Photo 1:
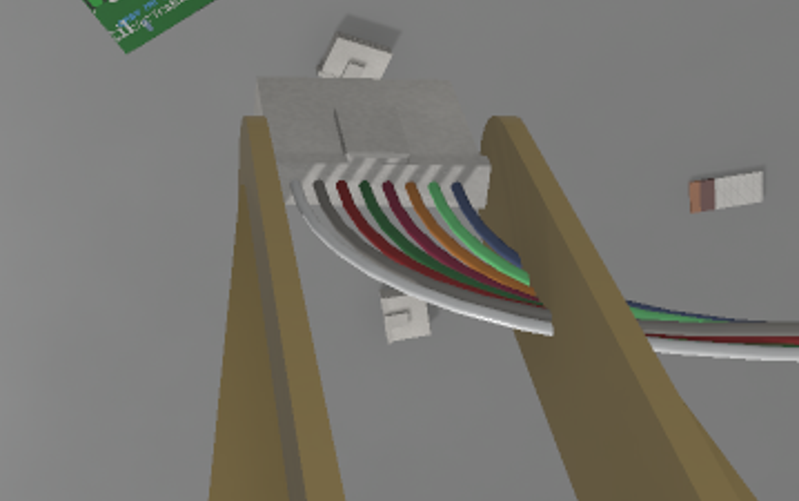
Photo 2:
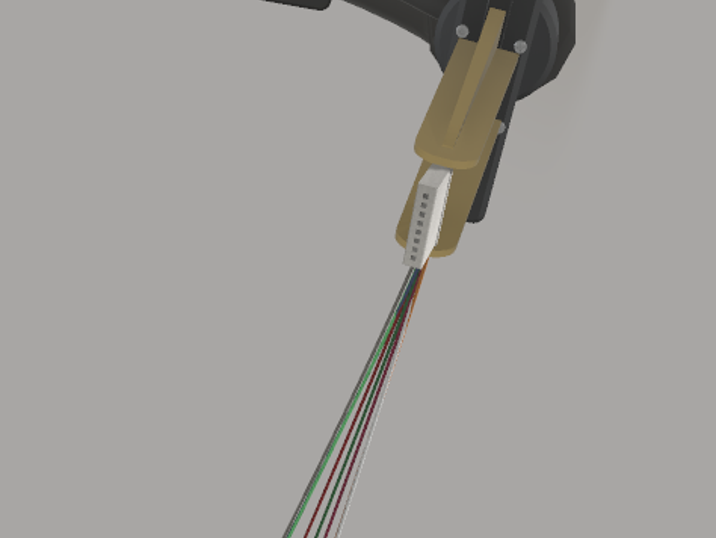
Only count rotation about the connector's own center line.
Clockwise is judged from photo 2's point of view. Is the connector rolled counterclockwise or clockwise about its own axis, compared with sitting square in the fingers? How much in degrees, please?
counterclockwise, 1°
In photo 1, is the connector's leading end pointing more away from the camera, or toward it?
away
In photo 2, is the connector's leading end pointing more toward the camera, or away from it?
toward
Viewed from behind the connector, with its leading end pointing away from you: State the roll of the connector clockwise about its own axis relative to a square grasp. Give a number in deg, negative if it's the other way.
1
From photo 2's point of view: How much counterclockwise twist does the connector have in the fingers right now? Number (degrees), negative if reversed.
1
